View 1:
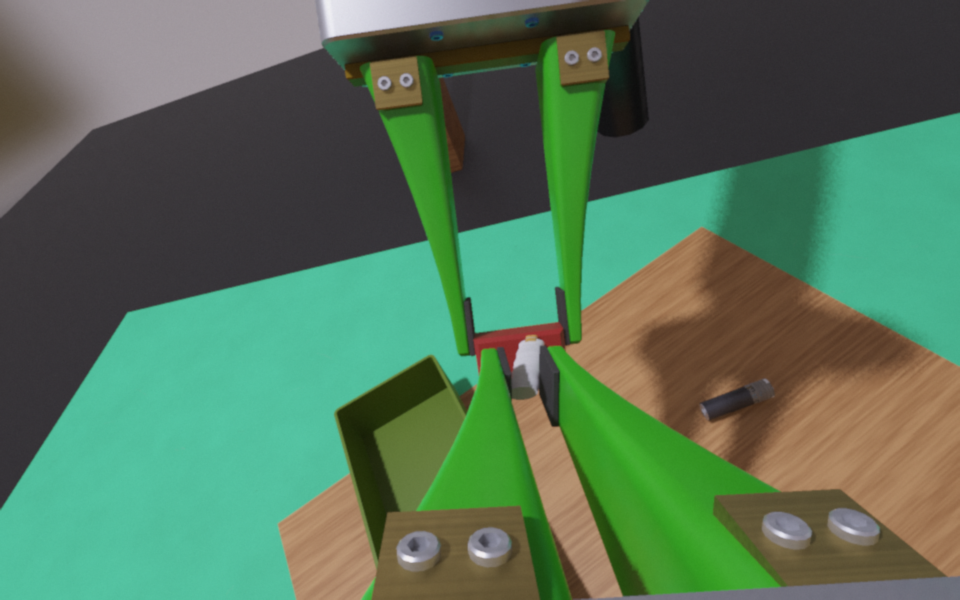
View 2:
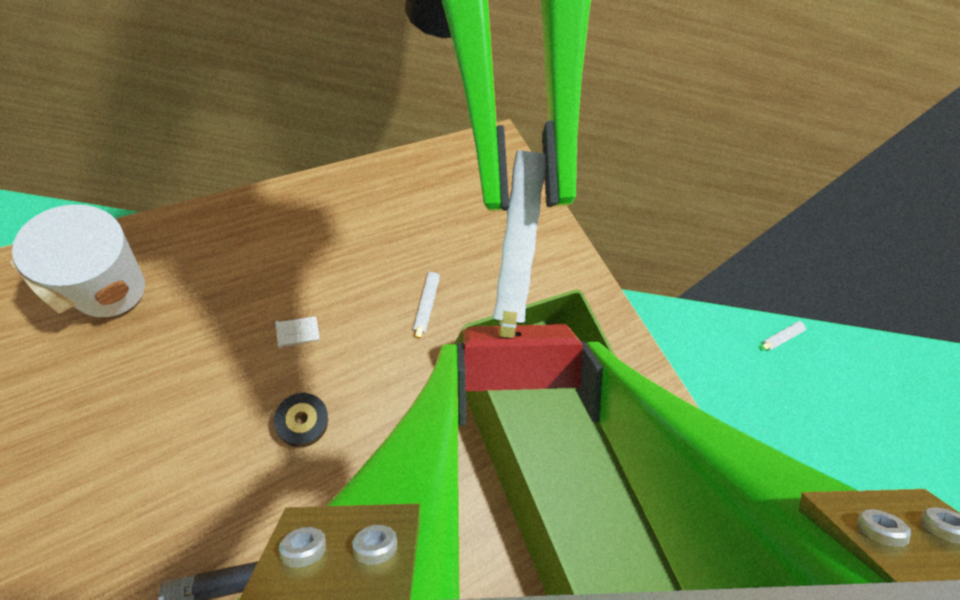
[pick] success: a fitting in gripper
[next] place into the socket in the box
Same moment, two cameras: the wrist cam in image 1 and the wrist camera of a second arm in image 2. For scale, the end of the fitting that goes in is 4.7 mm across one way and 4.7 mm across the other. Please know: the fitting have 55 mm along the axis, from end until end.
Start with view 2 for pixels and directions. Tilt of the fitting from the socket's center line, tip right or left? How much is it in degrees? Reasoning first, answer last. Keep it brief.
Tip at (506, 335)
50 mm back along its center line: (529, 169)
If it were straight, that would be at (507, 167)
The difference has a component of 21.7 px right
At about 3.47 px/mm, that's 21.7 / 3.47 = 6.3 mm
Its back end leans asin(6.3 / 50) = 7° that way, so its tip points left
Answer: left, 7°
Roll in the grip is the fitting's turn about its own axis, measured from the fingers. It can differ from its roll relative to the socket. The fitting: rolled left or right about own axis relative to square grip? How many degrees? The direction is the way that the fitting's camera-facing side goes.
right, 7°
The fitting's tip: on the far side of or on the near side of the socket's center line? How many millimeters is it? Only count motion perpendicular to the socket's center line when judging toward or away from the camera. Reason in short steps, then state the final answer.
View 2: tip at (506, 335), socket at (512, 333)
View 1: tip at (532, 340), socket at (527, 350)
Let g be the gap along the axis, d the offset away from view 2's camera, and s the offset to the right in view 2
s ≈ -2.0 mm
In view 2 it looks -0.5 mm out along the axis: 0.96 g + 0.3 d = -0.5
In view 1 it looks -3.1 mm out along the axis: 0.23 g + 0.94 d - 0.24 s = -3.1
Solving: g = 0.7 mm, d = -4.0 mm
Answer: near side, 4.0 mm
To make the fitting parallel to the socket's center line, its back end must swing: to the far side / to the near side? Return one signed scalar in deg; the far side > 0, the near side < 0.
-4
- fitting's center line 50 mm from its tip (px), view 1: (523, 387)
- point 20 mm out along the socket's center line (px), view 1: (530, 363)
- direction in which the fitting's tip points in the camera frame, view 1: [0.15, -0.20, 0.97]
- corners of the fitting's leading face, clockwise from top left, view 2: (498, 332), (512, 334), (514, 338), (499, 336)
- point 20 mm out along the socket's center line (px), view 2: (513, 271)
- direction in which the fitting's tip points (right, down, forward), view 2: [-0.13, 0.98, 0.16]
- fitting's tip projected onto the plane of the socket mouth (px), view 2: (506, 337)
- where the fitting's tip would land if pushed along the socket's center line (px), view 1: (532, 340)
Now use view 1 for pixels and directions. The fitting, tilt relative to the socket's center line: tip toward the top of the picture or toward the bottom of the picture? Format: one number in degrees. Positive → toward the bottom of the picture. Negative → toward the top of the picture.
-4
